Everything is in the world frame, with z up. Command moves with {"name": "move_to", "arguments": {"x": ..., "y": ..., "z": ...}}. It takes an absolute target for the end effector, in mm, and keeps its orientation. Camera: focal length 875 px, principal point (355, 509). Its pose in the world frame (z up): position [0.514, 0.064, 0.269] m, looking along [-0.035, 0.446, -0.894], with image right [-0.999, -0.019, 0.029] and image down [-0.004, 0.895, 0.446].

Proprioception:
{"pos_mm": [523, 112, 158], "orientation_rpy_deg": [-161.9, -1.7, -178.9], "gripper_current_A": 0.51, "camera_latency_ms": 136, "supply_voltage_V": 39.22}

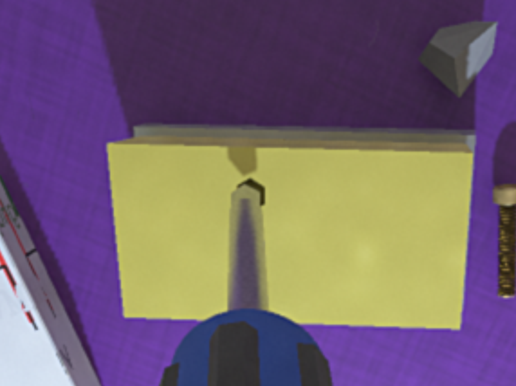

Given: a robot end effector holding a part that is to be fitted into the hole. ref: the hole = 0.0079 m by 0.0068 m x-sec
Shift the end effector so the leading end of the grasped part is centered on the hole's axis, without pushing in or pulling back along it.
{"name": "move_to", "arguments": {"x": 523, "y": 111, "z": 158}}
